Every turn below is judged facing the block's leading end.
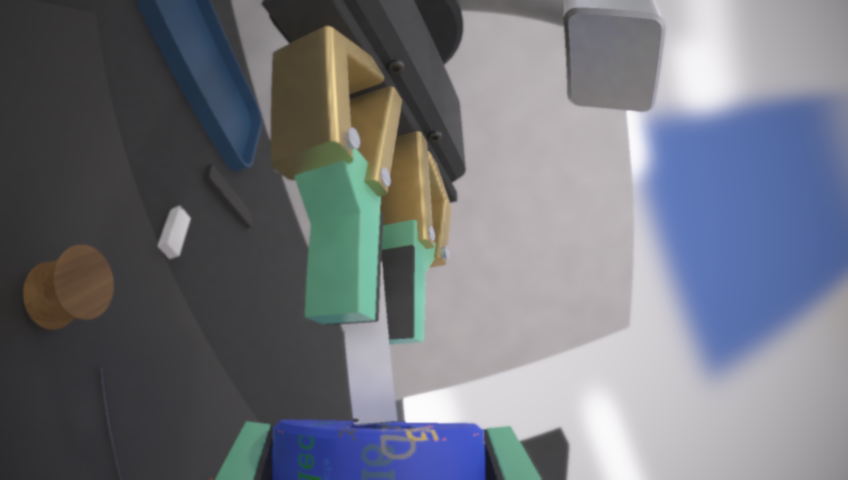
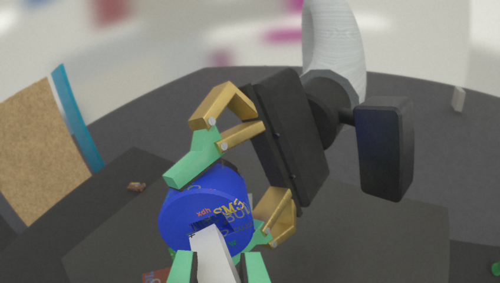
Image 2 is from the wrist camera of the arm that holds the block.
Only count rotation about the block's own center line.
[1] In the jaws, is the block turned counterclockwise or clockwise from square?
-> clockwise
